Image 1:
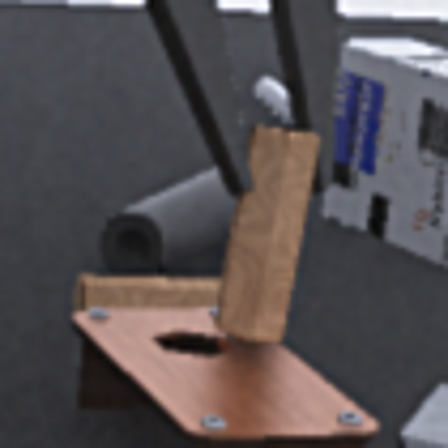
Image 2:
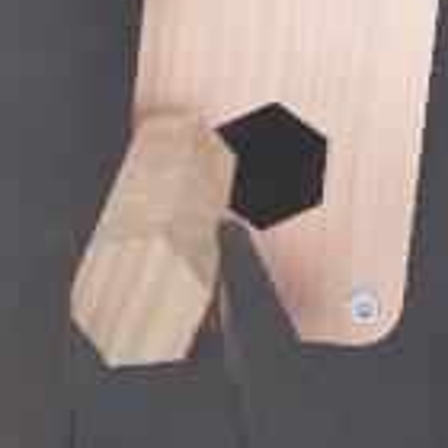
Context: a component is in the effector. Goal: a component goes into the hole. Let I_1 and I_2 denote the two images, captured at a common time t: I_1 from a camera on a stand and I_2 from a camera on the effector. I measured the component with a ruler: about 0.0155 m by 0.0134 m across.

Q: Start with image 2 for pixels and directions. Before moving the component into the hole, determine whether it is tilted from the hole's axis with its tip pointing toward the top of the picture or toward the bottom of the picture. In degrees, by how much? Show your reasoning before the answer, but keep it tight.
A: Tip at [179, 162]
30 mm back along its center line: [152, 250]
If it were straight, that would be at [197, 214]
The difference has a component of 36.9 px toward the bottom of the picture
At about 8.83 px/mm, that's 36.9 / 8.83 = 4.2 mm
Its tail end leans asin(4.2 / 30) = 8° that way, so its tip points toward the top of the picture
=> 8° up
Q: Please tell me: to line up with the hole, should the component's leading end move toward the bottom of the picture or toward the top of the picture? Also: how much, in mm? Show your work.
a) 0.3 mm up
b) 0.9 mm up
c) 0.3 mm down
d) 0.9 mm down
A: Tip at [179, 162], hole at [268, 166]
Gap along the axis ≈ 1.5 mm
Pushed straight in, it lands at [178, 160]
Its miss has a component of 6.3 px toward the top of the picture
Scale that way ≈ 7.34 px/mm
Offset = 6.3 / 7.34 = 0.9 mm
=> d
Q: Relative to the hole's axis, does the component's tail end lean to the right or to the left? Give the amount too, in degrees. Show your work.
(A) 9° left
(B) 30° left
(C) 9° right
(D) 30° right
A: Tip at [179, 162]
30 mm back along its center line: [152, 250]
If it were straight, that would be at [197, 214]
The difference has a component of 43.8 px to the left
At about 8.97 px/mm, that's 43.8 / 8.97 = 4.9 mm
Its tail end leans asin(4.9 / 30) = 9° that way, so its tip points to the right
=> A
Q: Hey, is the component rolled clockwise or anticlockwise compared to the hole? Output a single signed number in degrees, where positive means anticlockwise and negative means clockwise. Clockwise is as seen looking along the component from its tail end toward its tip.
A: -15
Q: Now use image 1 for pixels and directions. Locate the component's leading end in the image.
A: [246, 335]
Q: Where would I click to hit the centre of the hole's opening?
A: [192, 343]
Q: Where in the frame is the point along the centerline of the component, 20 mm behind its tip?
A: [263, 242]
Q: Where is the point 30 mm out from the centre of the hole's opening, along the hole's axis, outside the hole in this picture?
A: [207, 207]
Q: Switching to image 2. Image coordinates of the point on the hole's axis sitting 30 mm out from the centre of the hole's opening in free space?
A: [303, 219]
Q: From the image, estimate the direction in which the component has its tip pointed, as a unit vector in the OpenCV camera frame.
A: [0.16, -0.21, 0.96]
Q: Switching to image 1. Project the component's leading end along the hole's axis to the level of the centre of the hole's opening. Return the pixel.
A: [245, 341]
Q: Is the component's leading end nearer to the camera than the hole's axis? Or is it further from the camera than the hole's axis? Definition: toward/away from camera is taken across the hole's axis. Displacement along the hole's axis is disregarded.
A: Further
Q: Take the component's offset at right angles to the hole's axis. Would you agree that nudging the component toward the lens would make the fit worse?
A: No
